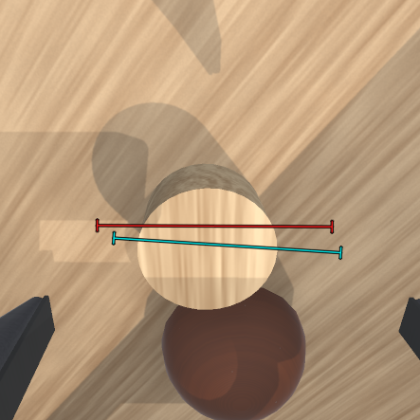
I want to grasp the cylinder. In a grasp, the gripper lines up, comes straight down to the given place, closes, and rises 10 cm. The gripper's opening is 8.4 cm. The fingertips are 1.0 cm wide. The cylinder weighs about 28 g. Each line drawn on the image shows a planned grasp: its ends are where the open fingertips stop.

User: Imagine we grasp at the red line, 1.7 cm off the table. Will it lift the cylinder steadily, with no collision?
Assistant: Yes.
